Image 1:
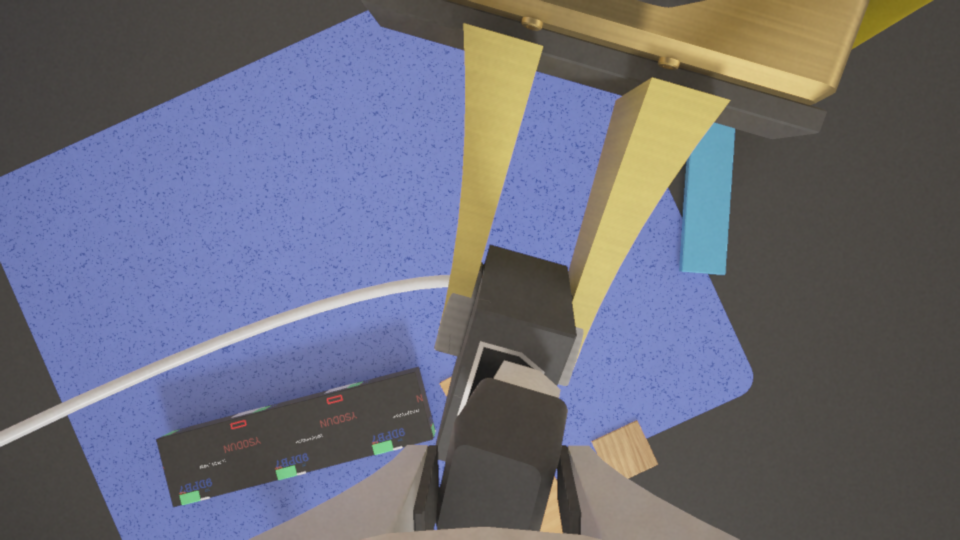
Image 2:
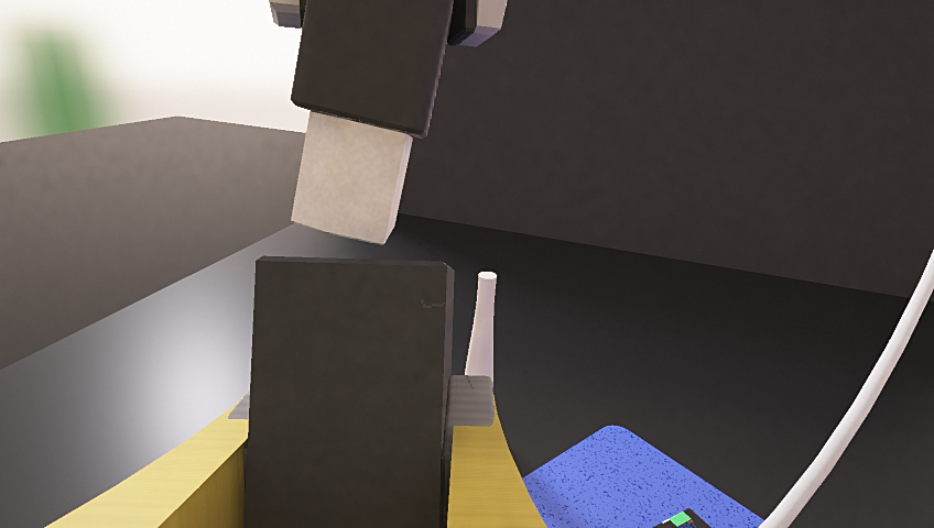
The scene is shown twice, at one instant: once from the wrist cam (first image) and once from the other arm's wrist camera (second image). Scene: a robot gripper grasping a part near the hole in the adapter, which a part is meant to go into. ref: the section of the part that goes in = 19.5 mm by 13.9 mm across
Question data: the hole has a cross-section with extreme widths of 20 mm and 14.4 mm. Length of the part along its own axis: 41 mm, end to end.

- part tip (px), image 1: [524, 407]
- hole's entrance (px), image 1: [501, 388]
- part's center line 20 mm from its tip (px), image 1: [509, 446]
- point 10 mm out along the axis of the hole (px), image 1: [499, 415]
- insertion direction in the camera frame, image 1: [0.09, -0.40, 0.91]
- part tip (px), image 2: [346, 226]
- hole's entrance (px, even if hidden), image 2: [380, 262]
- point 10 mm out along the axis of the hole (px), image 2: [382, 200]
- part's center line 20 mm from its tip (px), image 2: [370, 98]
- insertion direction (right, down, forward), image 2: [-0.03, 1.00, -0.03]
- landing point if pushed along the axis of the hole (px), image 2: [344, 261]
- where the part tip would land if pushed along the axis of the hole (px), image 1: [524, 393]

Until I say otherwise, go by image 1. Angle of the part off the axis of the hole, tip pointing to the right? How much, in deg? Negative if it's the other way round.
8

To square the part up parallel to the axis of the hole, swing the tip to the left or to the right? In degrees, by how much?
8° left

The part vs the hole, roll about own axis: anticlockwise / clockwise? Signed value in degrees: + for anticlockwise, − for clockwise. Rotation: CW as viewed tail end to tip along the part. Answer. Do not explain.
5

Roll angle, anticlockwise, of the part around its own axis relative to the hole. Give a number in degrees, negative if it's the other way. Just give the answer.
5

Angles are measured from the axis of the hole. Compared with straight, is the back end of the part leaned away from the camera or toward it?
Toward the camera

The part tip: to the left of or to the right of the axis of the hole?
right

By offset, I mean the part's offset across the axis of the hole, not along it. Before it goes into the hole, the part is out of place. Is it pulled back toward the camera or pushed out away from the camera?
Pushed out

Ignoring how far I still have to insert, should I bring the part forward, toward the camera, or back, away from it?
I should bring it forward.
